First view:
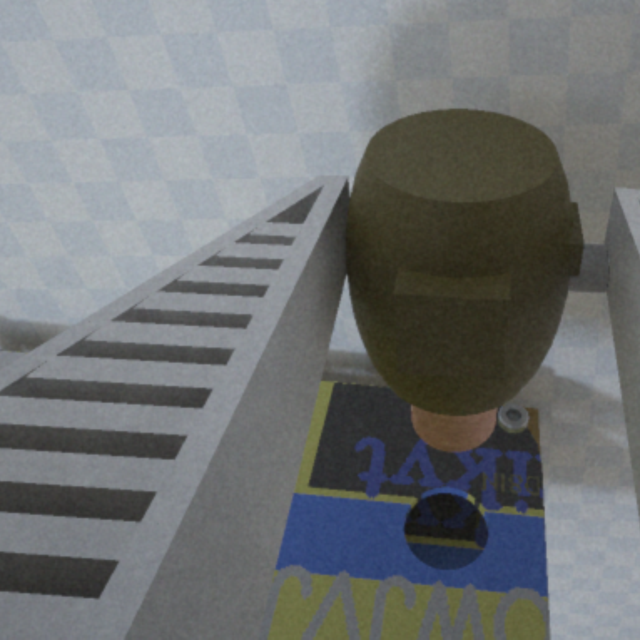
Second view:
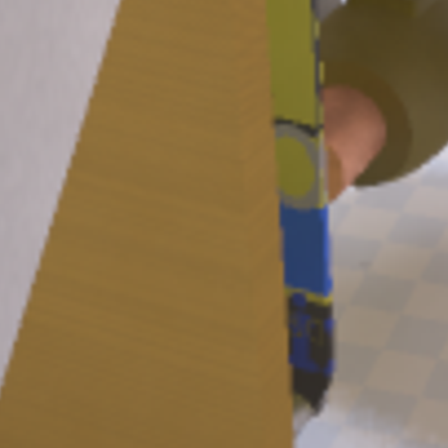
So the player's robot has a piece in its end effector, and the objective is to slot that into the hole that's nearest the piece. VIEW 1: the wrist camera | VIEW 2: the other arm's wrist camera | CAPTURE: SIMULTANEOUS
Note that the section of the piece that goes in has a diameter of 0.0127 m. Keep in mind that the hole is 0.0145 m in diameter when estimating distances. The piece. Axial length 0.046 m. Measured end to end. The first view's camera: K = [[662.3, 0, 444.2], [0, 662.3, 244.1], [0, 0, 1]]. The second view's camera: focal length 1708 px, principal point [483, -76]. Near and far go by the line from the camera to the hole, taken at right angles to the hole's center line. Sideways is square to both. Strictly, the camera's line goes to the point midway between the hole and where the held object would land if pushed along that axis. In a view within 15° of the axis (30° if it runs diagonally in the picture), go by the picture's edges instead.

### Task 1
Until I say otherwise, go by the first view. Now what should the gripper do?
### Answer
Tilt the piece's back end 3° right and 3° closer to the camera, pivoting on its tip. Move the piece 0.9 mm right and 4.4 mm closer to the camera. Then guide it straight in.
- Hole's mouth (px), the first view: [446, 526]
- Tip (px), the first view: [453, 418]
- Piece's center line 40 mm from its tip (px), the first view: [460, 193]
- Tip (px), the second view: [305, 167]
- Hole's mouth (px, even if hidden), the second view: [216, 235]
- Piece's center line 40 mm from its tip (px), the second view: [414, 51]
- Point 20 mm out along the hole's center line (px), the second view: [292, 157]
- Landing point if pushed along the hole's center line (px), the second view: [214, 262]
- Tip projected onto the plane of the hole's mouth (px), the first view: [444, 501]
